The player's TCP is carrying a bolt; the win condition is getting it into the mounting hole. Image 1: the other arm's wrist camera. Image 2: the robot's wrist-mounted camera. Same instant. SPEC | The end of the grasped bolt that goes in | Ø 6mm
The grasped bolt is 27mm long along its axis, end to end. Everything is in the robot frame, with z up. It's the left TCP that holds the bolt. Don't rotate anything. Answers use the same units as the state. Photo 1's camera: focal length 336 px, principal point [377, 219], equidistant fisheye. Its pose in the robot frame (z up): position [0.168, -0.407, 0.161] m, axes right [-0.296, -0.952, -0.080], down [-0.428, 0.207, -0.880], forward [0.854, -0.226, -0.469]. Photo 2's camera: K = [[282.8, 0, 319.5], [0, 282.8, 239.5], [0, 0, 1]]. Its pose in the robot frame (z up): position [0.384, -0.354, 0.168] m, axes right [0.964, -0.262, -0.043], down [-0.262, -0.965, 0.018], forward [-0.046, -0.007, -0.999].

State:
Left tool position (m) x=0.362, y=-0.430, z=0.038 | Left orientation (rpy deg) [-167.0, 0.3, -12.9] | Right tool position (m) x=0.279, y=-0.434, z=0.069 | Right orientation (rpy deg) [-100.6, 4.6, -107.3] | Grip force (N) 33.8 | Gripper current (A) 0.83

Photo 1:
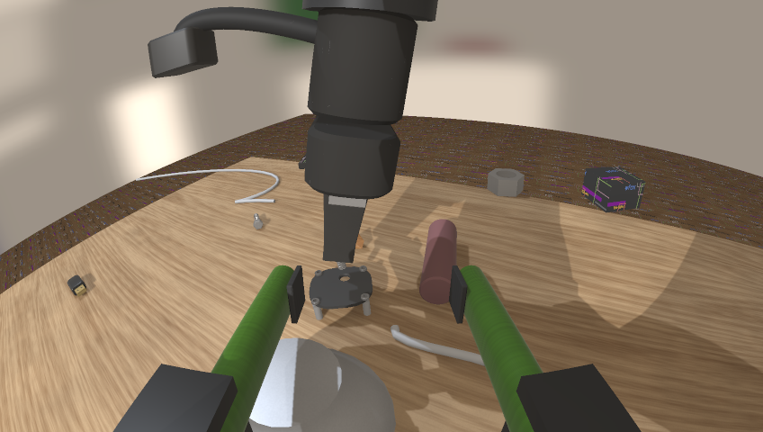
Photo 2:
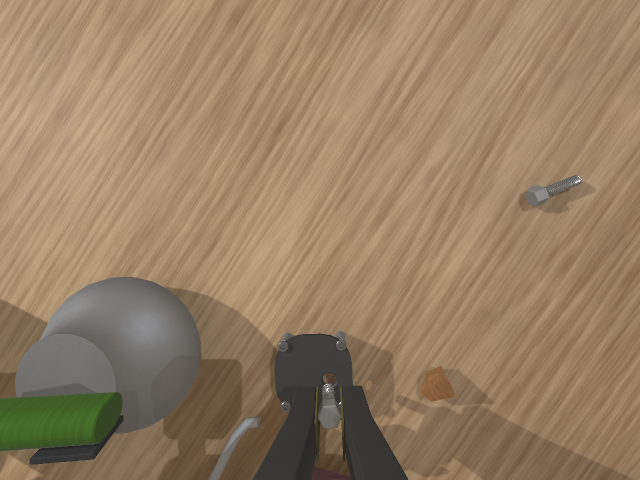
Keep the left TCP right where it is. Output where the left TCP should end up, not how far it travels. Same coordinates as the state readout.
x=0.362, y=-0.430, z=0.038
